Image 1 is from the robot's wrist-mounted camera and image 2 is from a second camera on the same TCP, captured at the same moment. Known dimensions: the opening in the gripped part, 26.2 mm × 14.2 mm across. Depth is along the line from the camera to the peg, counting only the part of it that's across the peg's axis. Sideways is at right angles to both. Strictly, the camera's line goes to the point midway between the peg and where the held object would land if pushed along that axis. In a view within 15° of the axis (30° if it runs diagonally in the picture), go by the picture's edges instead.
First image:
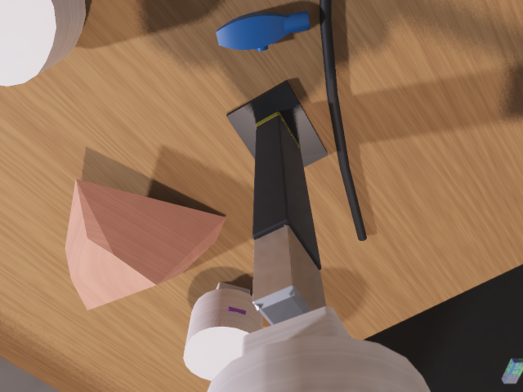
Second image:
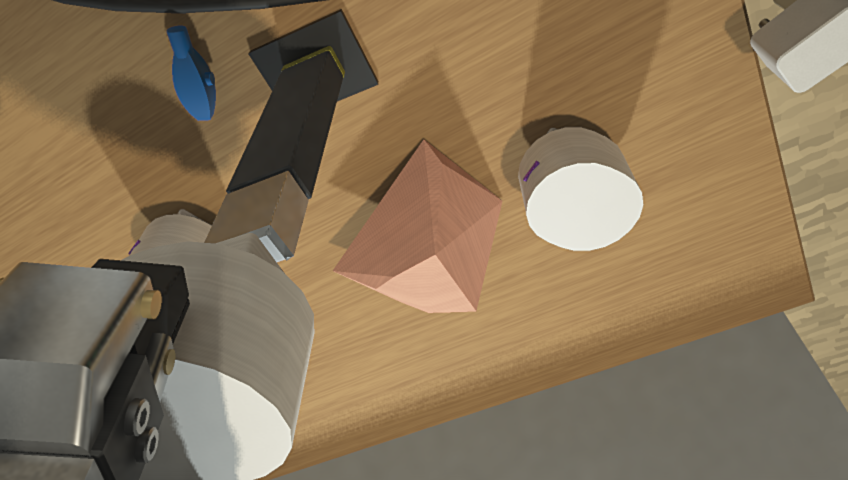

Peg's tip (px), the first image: [293, 325]
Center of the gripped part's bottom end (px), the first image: [314, 362]
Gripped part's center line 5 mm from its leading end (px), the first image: [316, 379]
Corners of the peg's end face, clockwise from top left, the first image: [254, 307], [292, 292], [330, 341], [294, 354]
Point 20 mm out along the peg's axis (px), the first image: [298, 386]
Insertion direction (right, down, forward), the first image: [0.00, -0.53, 0.85]
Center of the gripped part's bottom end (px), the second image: [221, 279]
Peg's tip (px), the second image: [245, 257]
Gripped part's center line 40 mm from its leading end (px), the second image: [174, 399]
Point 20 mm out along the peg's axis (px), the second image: [228, 304]
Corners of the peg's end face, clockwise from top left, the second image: [201, 254], [268, 231], [290, 259], [225, 281]
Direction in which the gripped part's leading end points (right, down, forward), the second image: [0.01, -0.64, 0.76]
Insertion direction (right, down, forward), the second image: [0.01, -0.64, 0.76]
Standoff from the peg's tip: 15 mm
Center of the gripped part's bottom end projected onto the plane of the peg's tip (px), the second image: [235, 245]
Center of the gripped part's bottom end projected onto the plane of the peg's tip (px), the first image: [309, 318]

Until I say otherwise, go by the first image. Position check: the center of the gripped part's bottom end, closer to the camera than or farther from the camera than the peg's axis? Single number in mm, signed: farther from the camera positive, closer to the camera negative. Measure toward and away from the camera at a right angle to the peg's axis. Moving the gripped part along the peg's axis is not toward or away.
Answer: -2

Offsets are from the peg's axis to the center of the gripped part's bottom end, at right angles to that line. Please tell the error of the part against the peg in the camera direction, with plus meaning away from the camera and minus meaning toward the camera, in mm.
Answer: -2 mm

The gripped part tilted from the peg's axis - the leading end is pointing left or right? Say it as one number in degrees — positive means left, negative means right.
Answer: 0

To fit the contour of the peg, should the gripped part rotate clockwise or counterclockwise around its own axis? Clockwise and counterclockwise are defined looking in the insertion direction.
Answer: Counterclockwise

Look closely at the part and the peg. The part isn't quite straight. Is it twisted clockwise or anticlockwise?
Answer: clockwise

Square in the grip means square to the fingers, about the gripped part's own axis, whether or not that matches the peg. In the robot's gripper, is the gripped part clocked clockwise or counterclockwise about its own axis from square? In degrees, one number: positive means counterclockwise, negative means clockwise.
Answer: 28
